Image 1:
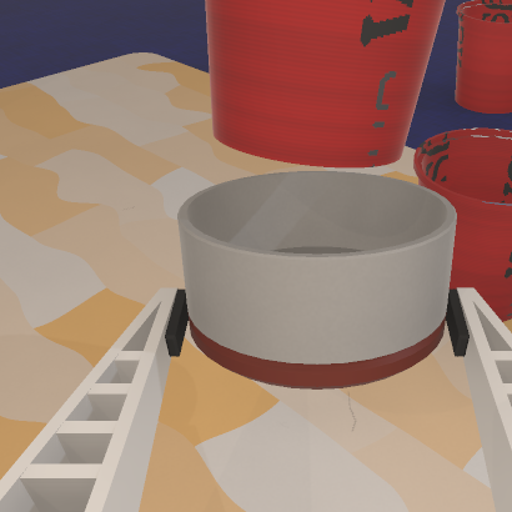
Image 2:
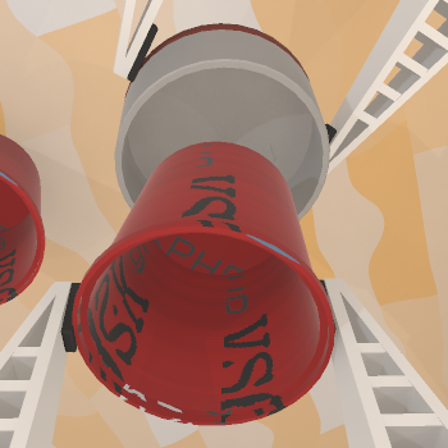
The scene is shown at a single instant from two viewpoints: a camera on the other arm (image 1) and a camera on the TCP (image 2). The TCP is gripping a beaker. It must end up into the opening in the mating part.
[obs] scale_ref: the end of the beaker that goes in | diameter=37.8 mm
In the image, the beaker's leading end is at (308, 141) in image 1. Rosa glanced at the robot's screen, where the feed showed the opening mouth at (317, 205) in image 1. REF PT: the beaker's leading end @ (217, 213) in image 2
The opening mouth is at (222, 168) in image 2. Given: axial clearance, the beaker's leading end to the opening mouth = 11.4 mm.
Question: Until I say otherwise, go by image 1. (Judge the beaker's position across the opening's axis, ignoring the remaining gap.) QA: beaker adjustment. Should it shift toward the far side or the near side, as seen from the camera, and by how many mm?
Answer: Near side, 6.2 mm

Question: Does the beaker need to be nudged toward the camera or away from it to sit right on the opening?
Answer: Toward it

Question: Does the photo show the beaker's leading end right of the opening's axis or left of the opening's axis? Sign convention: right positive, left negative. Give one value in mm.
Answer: -1.7

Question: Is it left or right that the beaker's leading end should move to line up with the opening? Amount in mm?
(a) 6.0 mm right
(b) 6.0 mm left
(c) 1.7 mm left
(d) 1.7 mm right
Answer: d

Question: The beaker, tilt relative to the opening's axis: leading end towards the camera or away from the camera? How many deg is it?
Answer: Away, 1 degree

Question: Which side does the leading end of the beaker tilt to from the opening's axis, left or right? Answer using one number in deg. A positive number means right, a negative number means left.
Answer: -7

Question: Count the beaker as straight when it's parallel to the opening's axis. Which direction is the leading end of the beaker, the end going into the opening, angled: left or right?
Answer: left

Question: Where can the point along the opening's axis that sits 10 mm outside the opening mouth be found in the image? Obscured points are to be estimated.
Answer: (317, 155)

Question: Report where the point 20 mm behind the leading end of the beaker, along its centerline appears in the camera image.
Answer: (320, 32)

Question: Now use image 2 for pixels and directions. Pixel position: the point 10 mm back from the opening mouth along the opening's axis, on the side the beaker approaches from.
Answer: (223, 188)

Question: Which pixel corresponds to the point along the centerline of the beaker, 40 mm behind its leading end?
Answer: (204, 314)

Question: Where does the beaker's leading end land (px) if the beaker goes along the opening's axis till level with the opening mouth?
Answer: (215, 189)

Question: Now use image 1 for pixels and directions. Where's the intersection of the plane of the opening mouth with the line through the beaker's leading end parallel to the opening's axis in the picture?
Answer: (308, 196)
